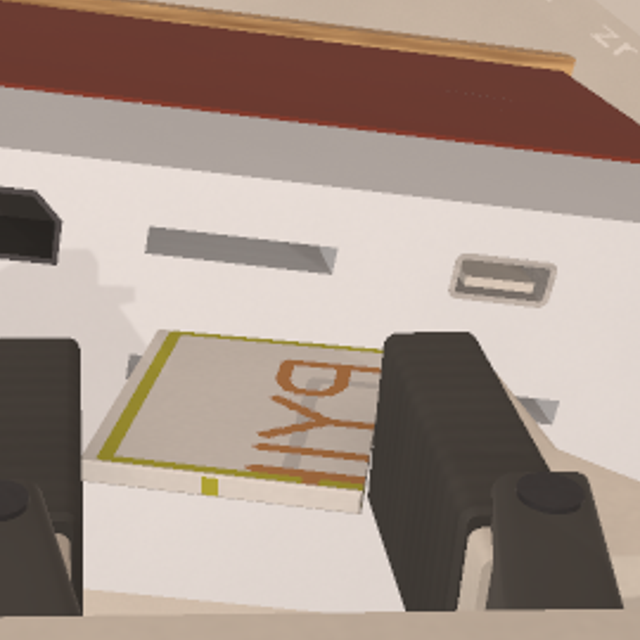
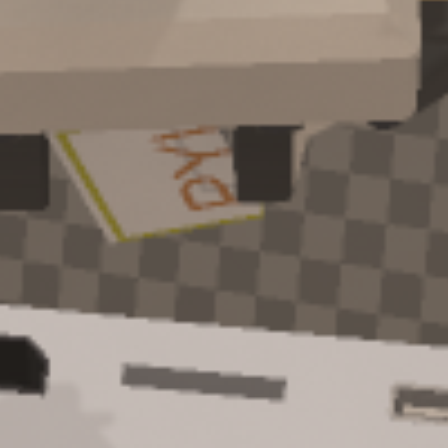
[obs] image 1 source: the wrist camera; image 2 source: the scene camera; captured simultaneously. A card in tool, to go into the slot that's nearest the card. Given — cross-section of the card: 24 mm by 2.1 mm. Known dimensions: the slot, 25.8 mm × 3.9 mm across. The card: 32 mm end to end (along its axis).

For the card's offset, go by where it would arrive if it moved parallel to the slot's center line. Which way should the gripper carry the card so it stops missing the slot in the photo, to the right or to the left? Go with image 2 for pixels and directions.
It should carry it to the right.

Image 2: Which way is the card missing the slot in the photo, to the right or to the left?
It's missing it to the left.

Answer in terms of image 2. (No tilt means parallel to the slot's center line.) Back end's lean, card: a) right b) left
b

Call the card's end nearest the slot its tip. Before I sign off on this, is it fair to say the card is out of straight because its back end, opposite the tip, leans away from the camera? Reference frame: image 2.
Yes

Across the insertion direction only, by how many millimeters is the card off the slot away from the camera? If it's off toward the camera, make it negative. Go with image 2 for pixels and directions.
+5 mm

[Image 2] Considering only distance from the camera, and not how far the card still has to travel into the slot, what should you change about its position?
Move it closer to the camera

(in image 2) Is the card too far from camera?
Yes

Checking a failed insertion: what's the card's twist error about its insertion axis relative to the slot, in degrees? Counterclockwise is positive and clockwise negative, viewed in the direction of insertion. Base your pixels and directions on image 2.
8°

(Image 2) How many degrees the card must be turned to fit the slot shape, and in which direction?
8° clockwise
